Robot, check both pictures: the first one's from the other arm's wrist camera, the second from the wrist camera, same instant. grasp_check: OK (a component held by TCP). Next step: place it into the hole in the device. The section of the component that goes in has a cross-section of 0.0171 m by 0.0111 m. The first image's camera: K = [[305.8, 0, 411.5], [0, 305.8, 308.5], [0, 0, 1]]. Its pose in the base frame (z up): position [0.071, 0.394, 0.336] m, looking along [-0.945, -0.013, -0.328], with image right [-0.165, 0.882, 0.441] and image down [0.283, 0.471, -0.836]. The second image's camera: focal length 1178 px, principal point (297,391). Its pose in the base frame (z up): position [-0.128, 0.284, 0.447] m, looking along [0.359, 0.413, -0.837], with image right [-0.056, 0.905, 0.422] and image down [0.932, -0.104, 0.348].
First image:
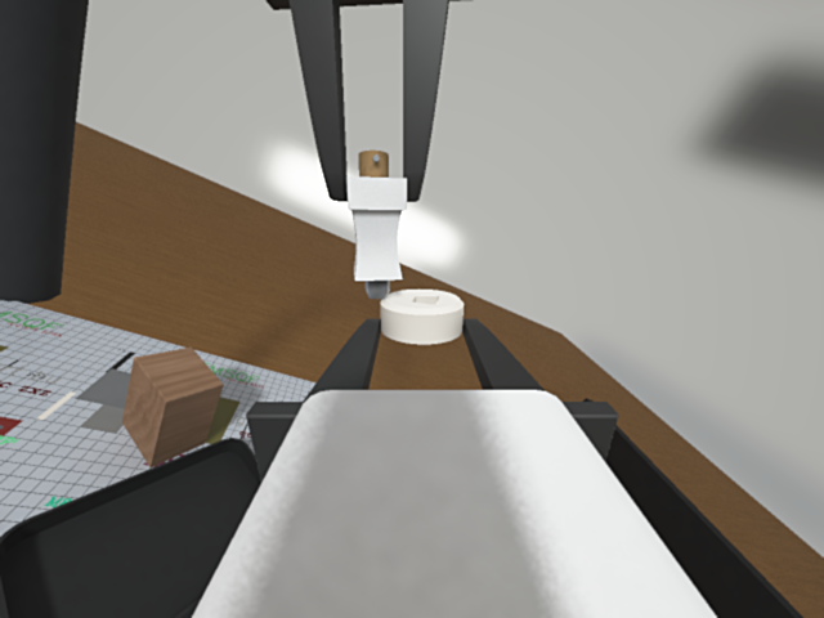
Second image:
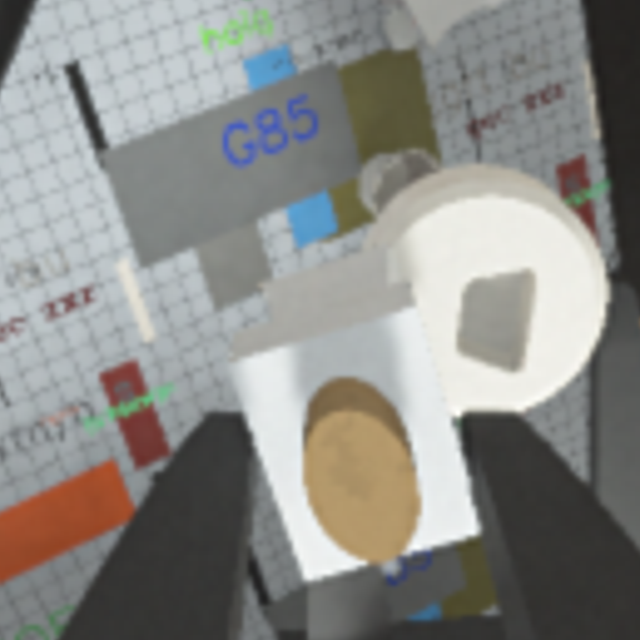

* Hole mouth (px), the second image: (495,319)
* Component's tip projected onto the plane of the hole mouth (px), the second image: (348,319)
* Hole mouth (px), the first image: (425,299)
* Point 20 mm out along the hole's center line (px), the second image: (514,359)

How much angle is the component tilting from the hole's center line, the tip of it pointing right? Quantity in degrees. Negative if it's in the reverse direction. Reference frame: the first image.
0.1

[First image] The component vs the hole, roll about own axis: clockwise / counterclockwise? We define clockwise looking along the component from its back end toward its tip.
Counterclockwise
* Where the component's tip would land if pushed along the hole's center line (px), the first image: (376,297)

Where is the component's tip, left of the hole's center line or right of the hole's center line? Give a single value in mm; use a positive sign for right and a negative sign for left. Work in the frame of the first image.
-24

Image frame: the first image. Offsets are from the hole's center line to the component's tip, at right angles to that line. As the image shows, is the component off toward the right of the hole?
No
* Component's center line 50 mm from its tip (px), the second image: (358,442)
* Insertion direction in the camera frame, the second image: [0.01, -0.36, 0.93]
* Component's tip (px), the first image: (376,296)

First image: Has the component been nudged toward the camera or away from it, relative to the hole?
Away from it

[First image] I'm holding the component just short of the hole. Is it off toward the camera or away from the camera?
It's off away from the camera.
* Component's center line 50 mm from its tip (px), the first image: (374,187)
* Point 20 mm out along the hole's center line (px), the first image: (426,257)
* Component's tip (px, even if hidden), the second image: (348,319)

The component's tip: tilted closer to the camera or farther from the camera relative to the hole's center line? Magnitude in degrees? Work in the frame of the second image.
Closer, 0.2 degrees
